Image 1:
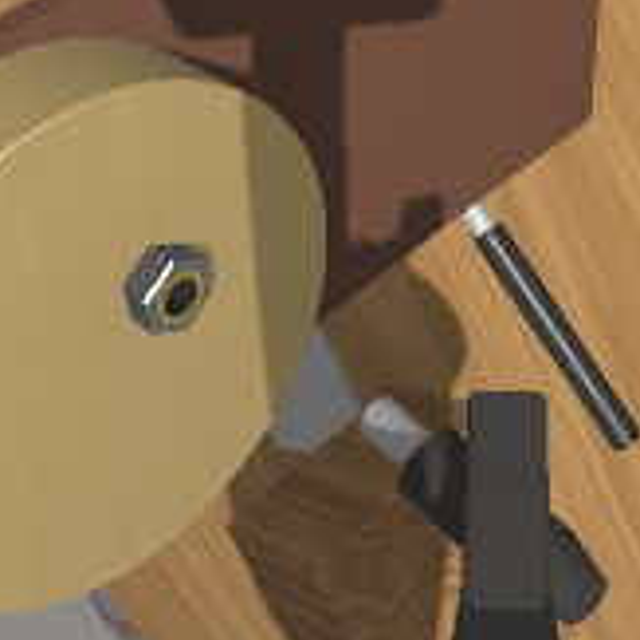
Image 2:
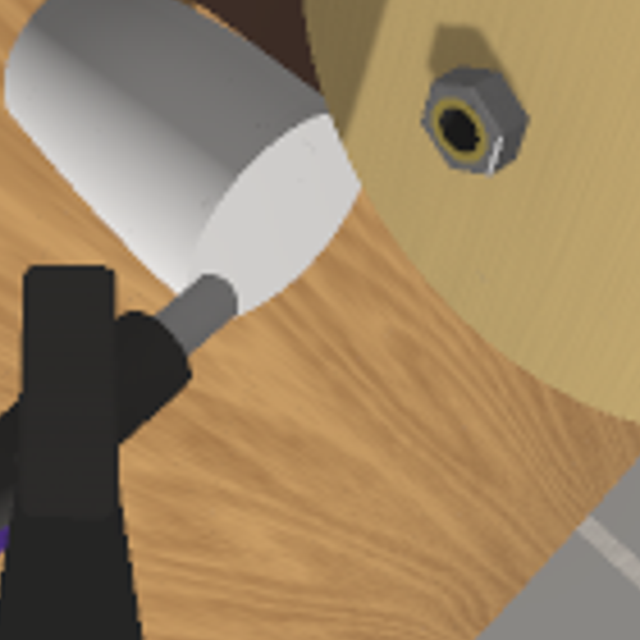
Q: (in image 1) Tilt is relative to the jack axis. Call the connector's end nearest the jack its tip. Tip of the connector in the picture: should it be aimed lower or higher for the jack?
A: lower
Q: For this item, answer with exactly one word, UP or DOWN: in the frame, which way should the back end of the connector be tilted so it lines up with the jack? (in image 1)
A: UP
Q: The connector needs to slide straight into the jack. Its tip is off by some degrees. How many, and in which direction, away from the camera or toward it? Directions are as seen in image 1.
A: 4.5 degrees, away from the camera.
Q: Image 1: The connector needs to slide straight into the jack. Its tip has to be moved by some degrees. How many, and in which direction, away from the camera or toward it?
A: 4.5 degrees, toward the camera.
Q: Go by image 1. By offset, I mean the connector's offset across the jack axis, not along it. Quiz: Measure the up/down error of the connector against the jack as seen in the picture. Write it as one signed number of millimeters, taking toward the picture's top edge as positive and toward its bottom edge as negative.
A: +1.9 mm
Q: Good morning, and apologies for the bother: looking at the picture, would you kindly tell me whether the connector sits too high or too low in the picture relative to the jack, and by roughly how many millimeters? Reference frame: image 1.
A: Too high, by 1.9 mm
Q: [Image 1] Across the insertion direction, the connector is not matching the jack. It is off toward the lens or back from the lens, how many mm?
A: Toward the lens, 2.4 mm.
